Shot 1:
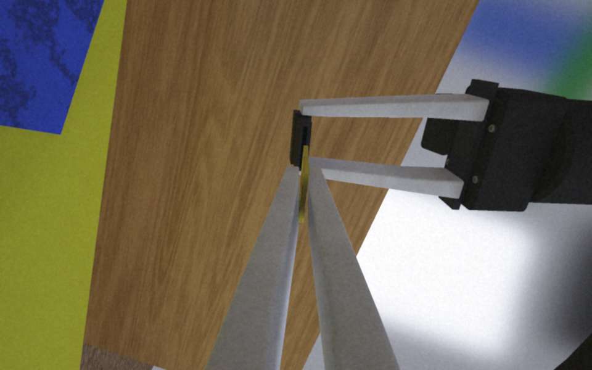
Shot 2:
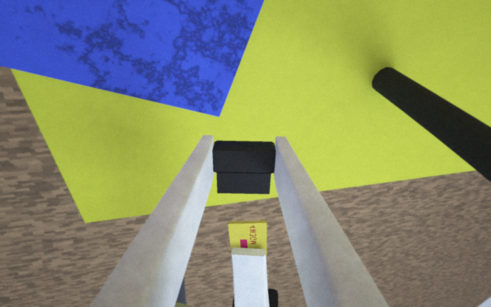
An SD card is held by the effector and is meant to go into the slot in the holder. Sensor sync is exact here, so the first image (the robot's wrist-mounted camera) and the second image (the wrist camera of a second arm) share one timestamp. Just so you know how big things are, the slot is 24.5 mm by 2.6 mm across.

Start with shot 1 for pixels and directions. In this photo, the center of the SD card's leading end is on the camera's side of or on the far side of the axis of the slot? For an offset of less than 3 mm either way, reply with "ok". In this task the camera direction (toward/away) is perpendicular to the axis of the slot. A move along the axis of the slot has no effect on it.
ok
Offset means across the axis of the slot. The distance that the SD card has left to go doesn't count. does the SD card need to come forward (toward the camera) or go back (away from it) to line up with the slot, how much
forward, 1.8 mm
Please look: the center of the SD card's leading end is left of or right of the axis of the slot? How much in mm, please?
3.1 mm left
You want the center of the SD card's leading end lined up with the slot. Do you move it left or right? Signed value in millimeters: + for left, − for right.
-3.1
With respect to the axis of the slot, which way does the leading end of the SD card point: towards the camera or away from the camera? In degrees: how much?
1.3° towards
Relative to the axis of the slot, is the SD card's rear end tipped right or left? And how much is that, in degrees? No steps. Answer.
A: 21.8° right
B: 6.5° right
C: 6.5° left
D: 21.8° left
C
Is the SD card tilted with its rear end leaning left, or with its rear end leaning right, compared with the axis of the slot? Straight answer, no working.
Left
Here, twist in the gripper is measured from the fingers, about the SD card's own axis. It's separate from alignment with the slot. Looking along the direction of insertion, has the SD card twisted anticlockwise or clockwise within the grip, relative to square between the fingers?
clockwise
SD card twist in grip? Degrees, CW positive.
+5.2°
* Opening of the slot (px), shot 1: (303, 147)
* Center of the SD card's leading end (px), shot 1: (303, 167)
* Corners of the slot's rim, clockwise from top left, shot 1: (303, 126), (307, 126), (303, 167), (299, 167)
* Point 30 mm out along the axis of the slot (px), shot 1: (309, 165)
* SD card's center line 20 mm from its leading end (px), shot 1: (303, 185)
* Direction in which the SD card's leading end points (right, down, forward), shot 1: [0.02, -0.45, 0.89]
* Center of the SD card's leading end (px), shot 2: (247, 222)
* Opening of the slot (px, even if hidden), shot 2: (243, 190)
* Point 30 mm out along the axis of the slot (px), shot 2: (242, 229)
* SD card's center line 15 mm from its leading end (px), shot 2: (248, 237)
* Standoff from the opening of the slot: 25.7 mm
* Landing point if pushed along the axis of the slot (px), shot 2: (248, 188)
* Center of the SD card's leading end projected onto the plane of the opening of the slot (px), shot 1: (299, 152)
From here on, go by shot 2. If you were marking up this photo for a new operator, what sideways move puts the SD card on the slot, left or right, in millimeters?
Left, 2.8 mm
